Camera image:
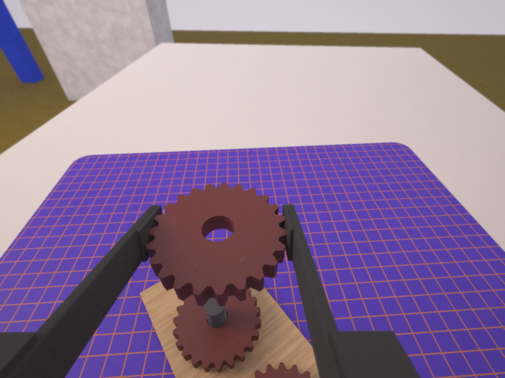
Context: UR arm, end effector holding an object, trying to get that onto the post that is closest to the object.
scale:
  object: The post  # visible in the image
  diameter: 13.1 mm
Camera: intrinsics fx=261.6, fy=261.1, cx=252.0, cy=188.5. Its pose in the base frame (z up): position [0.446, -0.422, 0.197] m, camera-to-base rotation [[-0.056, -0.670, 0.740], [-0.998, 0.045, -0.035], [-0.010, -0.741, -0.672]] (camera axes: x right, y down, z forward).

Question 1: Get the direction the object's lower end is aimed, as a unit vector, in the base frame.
[0.00, 0.00, -1.00]

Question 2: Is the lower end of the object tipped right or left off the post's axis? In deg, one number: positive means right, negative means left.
0

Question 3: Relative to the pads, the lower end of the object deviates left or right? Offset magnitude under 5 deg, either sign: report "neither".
neither

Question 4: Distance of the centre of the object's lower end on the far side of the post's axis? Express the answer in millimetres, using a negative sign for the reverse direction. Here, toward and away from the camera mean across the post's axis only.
-3.7

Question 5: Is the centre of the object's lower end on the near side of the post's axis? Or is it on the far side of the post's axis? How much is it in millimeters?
Near side, 3.7 mm

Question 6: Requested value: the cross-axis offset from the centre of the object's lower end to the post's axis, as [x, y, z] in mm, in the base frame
[1.5, 10.0, 0.0]

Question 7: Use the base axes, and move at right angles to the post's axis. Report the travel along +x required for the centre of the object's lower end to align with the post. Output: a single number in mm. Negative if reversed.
+1.5
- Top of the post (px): (214, 304)
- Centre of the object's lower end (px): (219, 241)
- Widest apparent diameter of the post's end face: 22 px
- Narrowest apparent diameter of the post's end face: 19 px
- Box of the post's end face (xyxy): [203, 294, 224, 315]
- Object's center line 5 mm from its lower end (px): (218, 234)
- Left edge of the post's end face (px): (204, 307)
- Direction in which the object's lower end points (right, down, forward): [0.01, 0.74, 0.67]
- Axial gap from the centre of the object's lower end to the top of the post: 68.2 mm
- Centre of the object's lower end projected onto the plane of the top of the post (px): (230, 306)
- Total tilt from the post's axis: 0 deg
